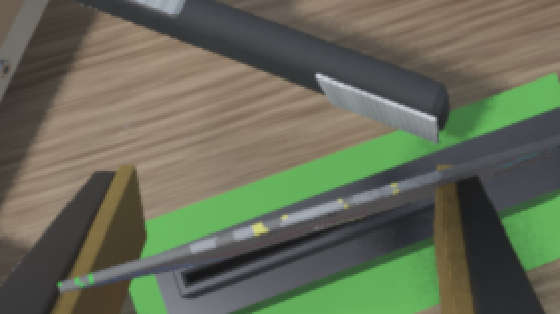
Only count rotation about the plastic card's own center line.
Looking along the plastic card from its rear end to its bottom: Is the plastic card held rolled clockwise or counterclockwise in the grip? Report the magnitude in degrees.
Counterclockwise, 16.6 deg

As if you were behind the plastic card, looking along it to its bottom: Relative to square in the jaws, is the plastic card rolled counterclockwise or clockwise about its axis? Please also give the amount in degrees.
Counterclockwise, 16.6 deg

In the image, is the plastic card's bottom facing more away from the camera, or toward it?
Away

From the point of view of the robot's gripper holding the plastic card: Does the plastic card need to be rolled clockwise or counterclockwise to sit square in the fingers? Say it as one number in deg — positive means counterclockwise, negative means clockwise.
-16.6
